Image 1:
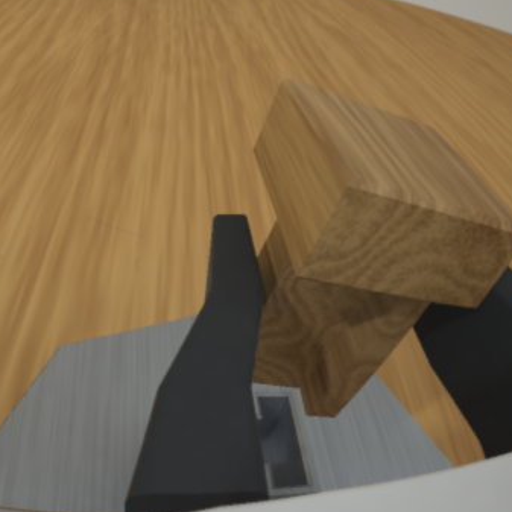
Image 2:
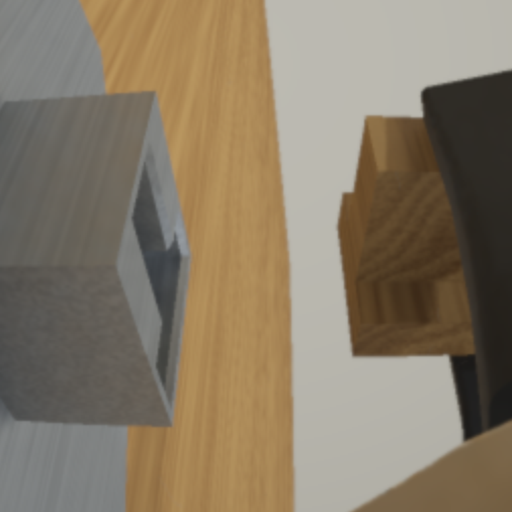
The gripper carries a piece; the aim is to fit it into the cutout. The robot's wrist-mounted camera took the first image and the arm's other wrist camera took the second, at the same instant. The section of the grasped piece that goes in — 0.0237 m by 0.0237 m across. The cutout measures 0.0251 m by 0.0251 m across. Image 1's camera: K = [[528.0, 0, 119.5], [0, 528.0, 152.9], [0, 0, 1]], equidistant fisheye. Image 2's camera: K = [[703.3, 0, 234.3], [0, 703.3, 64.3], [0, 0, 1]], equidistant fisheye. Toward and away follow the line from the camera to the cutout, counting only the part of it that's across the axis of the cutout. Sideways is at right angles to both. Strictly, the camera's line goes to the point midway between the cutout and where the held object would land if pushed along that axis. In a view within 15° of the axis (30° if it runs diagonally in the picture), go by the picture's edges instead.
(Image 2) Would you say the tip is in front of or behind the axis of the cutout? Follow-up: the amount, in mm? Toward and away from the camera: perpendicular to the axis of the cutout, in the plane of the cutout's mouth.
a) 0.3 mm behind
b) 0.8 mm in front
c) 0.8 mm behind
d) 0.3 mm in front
c

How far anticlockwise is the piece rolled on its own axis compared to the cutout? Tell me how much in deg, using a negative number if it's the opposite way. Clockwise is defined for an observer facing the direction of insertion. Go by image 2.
-1.4

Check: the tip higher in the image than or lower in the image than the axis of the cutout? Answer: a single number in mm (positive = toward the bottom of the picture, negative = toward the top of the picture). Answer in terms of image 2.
-3.3

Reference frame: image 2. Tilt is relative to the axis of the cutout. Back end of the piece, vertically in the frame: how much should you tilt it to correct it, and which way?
5.8°, up

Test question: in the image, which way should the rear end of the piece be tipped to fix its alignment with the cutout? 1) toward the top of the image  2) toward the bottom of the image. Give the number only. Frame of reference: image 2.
1

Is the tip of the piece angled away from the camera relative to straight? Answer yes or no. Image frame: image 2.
no

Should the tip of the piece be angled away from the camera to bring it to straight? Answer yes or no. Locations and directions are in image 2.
yes
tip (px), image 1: (271, 364)
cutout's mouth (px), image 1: (248, 438)
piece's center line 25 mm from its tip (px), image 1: (332, 272)
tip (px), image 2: (357, 220)
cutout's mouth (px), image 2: (162, 259)
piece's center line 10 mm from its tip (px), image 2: (436, 221)
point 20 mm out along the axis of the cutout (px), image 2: (327, 250)
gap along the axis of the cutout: 23.9 mm
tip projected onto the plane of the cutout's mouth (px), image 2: (162, 232)
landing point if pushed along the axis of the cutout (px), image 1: (239, 427)

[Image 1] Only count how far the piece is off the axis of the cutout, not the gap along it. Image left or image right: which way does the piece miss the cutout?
Image left

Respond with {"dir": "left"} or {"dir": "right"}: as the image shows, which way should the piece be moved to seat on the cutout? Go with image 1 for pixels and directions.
{"dir": "right"}
